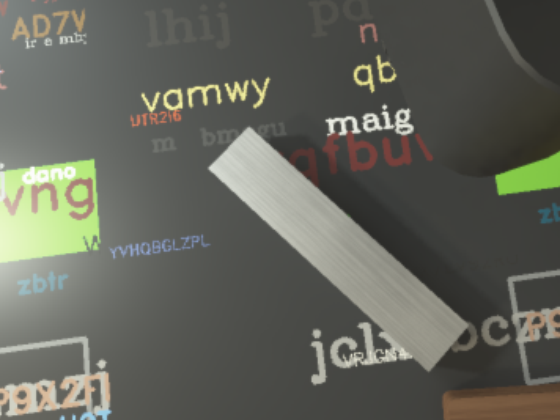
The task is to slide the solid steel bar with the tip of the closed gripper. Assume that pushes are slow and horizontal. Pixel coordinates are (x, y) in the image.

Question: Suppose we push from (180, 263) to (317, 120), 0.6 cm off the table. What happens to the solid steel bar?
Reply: It slides, and turns clockwise by about 40° (seen from above).
